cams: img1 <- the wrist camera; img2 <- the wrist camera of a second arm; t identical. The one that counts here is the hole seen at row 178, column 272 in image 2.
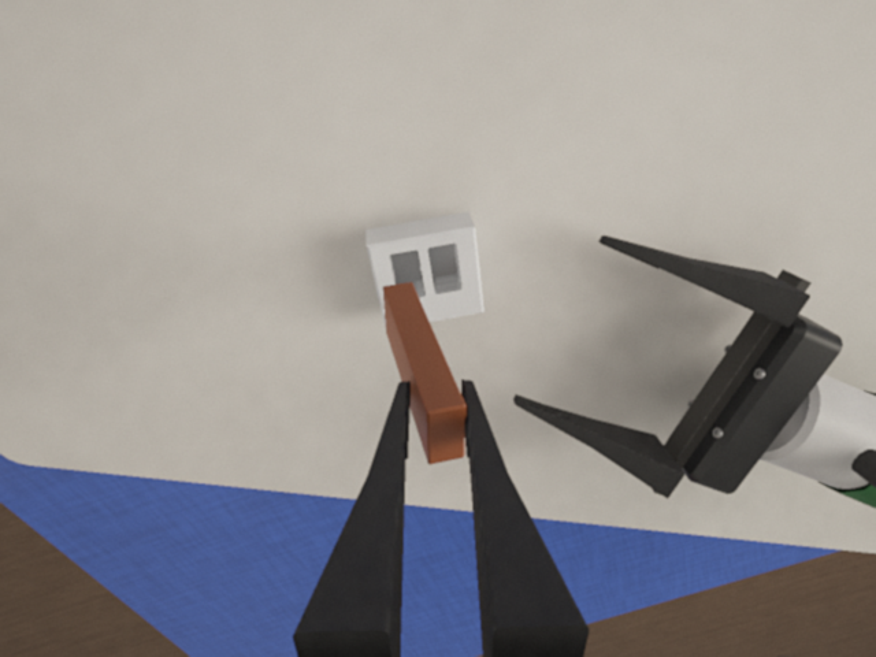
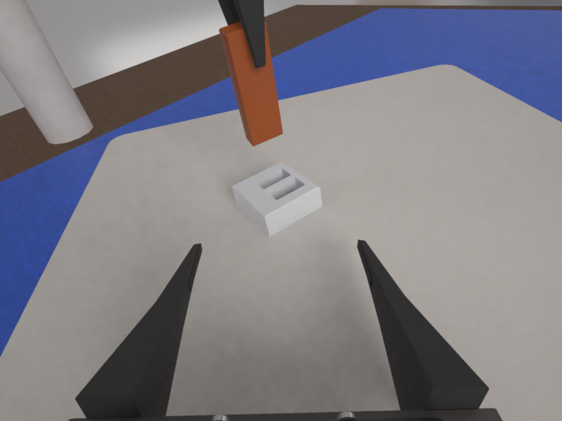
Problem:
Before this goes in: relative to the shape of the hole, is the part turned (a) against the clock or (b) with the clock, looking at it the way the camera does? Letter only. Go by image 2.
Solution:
b

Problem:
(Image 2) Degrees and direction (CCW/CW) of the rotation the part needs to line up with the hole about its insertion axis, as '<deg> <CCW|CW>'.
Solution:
7 CCW

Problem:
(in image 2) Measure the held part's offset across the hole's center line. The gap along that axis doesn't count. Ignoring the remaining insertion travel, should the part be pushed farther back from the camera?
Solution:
No.

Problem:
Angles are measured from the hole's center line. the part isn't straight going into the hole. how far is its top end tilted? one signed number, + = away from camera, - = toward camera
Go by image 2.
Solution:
-8°

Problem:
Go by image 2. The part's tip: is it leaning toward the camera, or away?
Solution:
away

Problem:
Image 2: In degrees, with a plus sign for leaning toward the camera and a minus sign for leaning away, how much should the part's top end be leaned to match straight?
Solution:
-8°
